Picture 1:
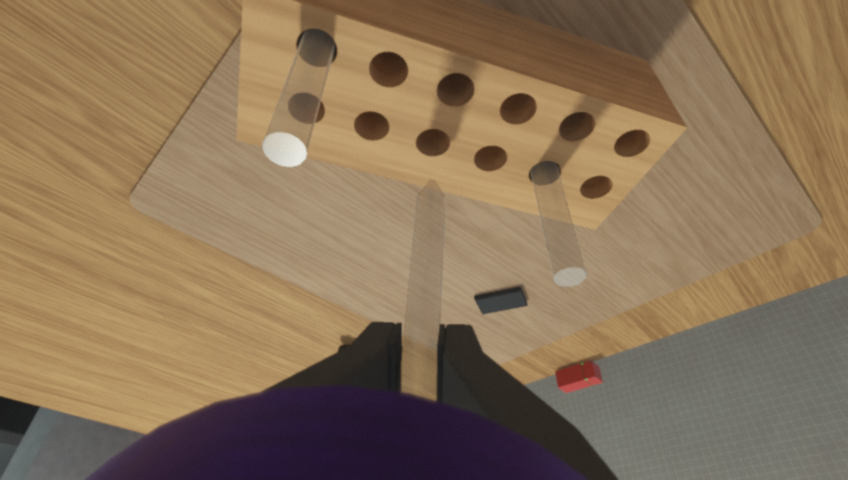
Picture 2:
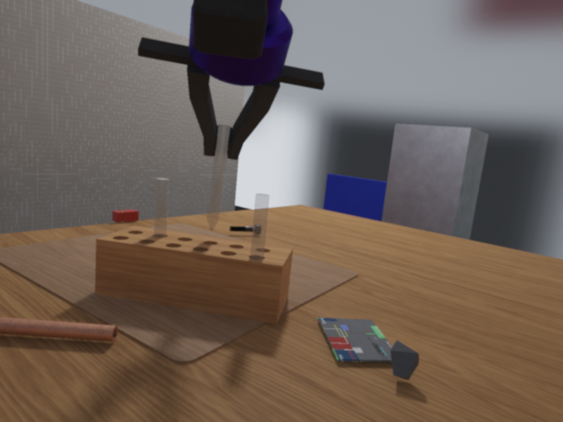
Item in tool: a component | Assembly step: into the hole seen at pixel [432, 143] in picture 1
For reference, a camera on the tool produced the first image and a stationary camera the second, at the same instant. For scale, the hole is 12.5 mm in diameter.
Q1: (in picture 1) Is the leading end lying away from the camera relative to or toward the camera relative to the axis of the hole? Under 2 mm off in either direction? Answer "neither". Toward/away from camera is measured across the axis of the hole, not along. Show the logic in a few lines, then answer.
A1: Picture 1: leading end at (432, 181), hole at (432, 143)
Picture 2: leading end at (211, 229), hole at (210, 242)
Let g be the gap along the axis, d the offset away from picture 1's camera, and s the offset to the right in picture 1
s ≈ -0.3 mm
In picture 1 it looks 13.9 mm out along the axis: 0.61 g + 0.79 d = 13.9
In picture 2 it looks 11.5 mm out along the axis: 0.97 g + 0.26 d = 11.5
Solving: g = 9.0 mm, d = 10.6 mm
=> away
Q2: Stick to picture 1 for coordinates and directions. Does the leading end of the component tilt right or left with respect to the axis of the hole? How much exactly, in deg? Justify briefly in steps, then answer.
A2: Leading end at (432, 181)
50 mm back along its center line: (424, 296)
If it were straight, that would be at (432, 296)
The difference has a component of 8.6 px left
At about 3.38 px/mm, that's 8.6 / 3.38 = 2.5 mm
Its tail end leans asin(2.5 / 50) = 3° that way, so its leading end points right
=> right, 3°
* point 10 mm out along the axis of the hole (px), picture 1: (433, 160)
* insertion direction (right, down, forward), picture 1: [0.01, -0.75, 0.67]
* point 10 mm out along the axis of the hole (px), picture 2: (211, 231)
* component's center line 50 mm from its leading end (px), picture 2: (218, 172)
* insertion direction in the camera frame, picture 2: [-0.10, 0.98, 0.16]
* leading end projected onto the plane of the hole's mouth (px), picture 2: (210, 239)
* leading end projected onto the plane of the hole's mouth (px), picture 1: (432, 165)
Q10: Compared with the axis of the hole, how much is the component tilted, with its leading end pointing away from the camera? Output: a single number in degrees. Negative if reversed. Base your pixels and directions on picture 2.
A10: 0
